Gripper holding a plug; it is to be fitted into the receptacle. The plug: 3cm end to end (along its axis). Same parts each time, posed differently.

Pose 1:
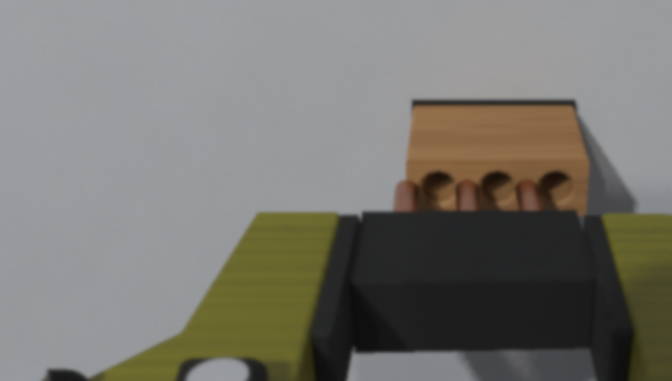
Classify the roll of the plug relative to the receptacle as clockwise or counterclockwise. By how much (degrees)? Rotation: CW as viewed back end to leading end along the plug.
clockwise, 1°
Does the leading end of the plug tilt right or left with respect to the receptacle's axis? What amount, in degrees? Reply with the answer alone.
left, 1°
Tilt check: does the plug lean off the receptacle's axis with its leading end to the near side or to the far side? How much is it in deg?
far side, 2°
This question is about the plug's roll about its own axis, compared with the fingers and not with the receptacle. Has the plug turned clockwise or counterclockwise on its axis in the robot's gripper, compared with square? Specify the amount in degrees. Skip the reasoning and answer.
0°

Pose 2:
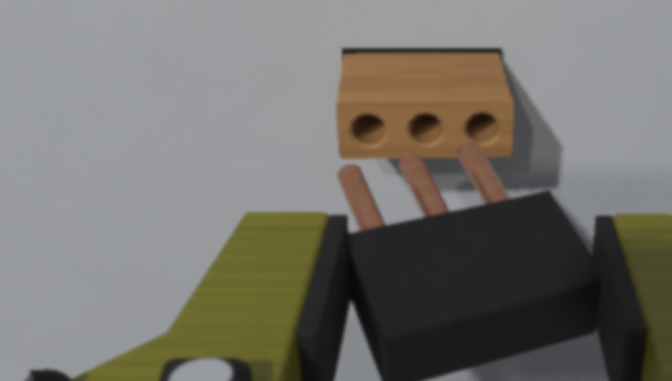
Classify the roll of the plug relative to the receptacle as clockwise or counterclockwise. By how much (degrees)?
0°
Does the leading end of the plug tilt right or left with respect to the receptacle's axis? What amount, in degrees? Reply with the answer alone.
left, 17°
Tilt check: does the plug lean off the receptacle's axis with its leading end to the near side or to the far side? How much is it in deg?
near side, 13°
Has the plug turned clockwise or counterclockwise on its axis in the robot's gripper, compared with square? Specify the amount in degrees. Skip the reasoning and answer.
clockwise, 3°

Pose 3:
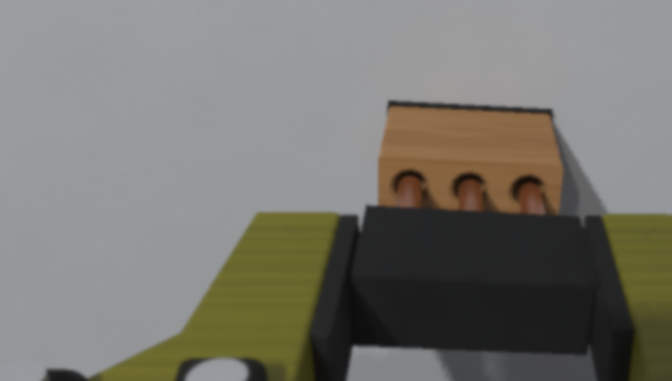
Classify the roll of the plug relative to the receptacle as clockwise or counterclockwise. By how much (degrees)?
clockwise, 1°
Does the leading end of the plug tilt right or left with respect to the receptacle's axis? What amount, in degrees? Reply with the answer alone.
0°
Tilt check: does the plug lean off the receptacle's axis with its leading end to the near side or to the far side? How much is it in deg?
0°
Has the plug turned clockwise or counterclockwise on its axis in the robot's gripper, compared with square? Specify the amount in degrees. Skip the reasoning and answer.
clockwise, 3°

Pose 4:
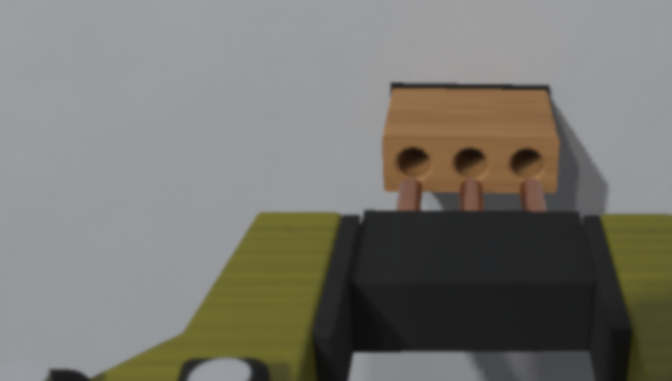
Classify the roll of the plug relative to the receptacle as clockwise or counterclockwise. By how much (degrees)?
0°
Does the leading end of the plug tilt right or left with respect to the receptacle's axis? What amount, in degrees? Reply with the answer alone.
0°
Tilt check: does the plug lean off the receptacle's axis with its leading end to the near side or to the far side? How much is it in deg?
0°
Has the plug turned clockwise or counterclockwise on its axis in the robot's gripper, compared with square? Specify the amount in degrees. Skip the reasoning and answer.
0°

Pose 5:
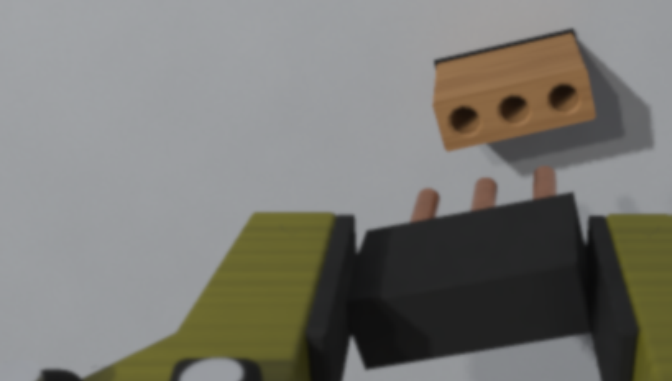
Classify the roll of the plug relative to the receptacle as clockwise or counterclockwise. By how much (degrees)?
0°
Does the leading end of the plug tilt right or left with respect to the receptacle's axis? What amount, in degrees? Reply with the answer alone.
right, 5°
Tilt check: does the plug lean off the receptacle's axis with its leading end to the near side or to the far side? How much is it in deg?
near side, 1°
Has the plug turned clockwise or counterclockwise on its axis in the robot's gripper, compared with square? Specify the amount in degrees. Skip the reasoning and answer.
counterclockwise, 15°

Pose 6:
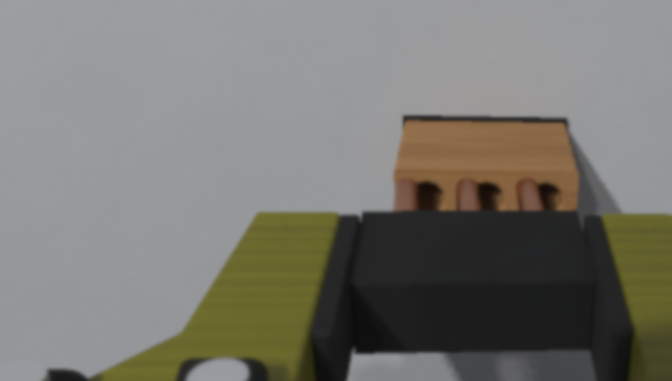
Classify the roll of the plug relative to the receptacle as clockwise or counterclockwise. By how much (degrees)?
0°
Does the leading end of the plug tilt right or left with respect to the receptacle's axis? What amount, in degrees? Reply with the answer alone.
left, 2°
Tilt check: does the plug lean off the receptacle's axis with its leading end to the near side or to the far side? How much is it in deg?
near side, 3°
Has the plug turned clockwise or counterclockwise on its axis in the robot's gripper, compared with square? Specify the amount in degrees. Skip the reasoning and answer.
0°

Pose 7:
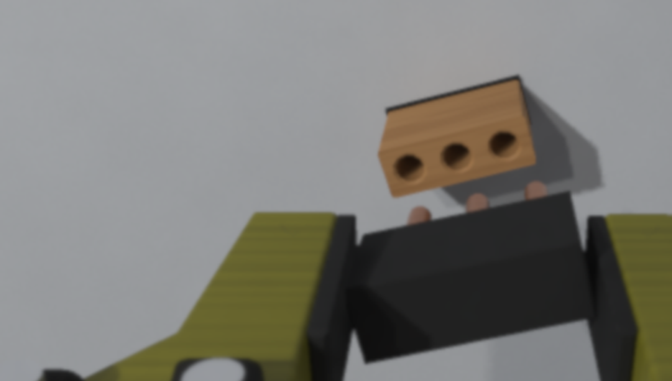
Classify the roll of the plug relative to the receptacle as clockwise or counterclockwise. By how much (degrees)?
clockwise, 2°
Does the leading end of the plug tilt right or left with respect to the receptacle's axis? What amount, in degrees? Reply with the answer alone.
right, 2°
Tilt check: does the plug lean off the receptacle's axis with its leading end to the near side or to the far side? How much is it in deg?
far side, 6°
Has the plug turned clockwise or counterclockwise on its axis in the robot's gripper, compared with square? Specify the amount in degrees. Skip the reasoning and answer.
counterclockwise, 14°

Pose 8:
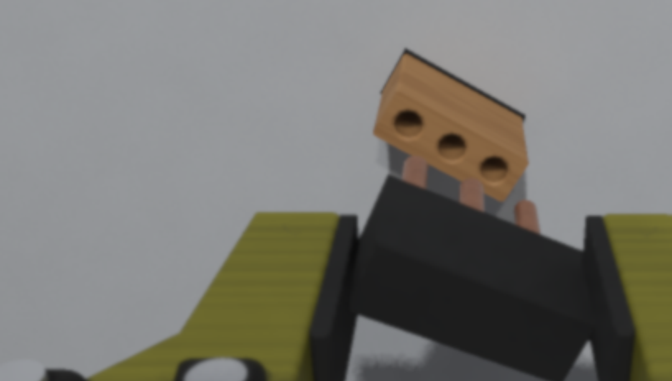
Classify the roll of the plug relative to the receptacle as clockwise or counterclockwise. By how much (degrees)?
counterclockwise, 6°
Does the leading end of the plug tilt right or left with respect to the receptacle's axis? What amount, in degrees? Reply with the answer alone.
0°
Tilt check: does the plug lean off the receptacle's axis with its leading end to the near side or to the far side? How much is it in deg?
0°
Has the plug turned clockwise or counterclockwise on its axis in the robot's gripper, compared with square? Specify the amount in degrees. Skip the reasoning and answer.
clockwise, 24°
